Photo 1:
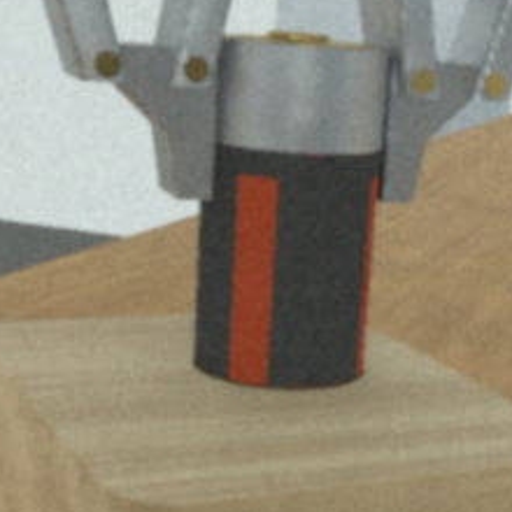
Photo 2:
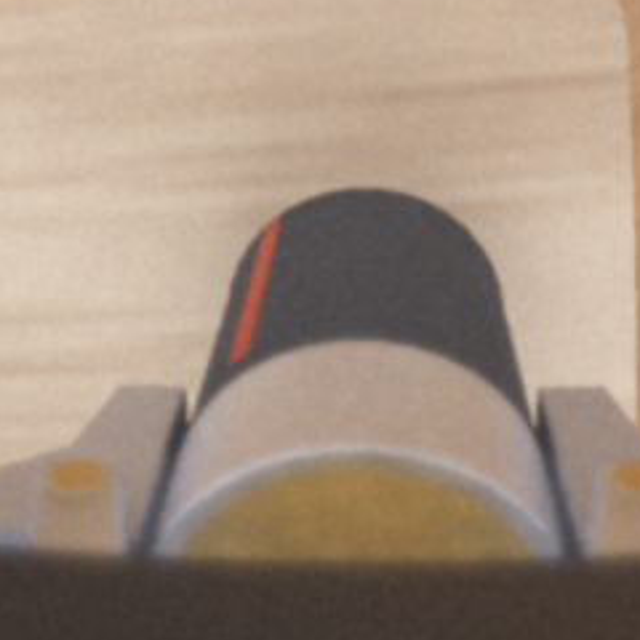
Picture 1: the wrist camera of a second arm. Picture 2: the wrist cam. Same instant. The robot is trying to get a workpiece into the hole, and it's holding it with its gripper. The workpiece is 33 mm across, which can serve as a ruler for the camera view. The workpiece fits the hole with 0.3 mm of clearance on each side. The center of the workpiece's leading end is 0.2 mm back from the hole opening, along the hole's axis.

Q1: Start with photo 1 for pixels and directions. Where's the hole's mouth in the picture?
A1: (279, 364)
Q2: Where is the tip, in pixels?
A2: (278, 363)
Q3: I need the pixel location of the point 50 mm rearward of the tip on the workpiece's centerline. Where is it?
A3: (294, 102)
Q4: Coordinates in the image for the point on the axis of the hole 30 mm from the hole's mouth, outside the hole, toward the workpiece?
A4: (288, 211)
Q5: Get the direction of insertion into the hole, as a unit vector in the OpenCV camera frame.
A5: [-0.08, 0.95, 0.29]
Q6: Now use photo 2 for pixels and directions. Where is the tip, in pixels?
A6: (365, 318)
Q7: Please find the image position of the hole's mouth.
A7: (365, 319)
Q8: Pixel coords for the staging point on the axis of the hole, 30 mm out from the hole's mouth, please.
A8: (362, 440)
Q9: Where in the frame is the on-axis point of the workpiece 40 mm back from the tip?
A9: (360, 492)
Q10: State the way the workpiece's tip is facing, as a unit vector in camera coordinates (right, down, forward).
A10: [0.00, -0.19, 0.98]
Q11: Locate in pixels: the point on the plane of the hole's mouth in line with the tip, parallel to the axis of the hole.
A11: (365, 318)
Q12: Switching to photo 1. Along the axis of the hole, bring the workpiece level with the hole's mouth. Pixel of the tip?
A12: (278, 364)
